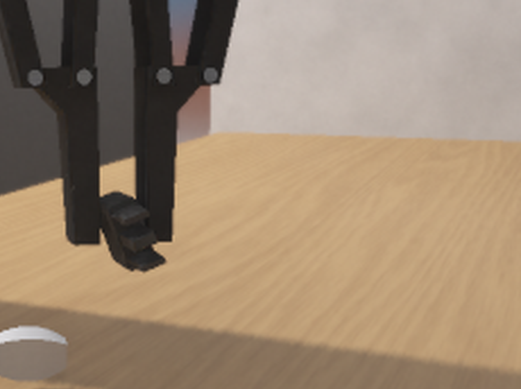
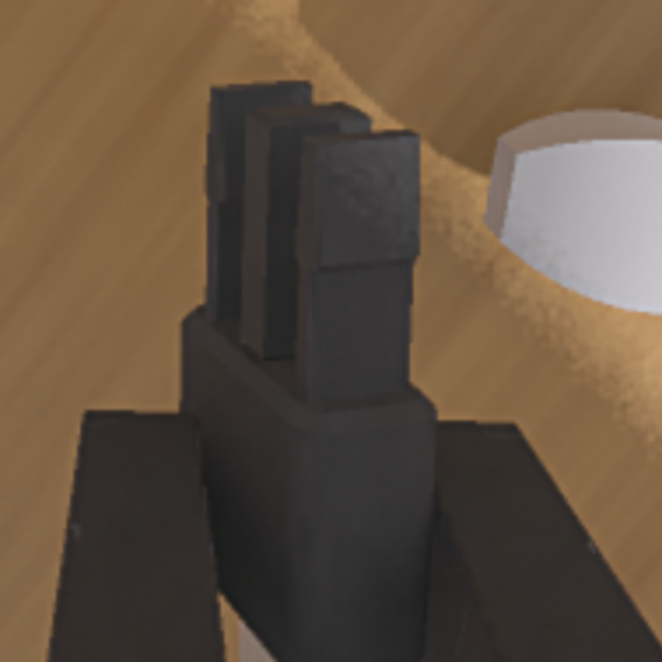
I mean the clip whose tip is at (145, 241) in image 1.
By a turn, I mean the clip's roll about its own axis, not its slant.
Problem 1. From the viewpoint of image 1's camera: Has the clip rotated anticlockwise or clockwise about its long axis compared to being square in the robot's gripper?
anticlockwise
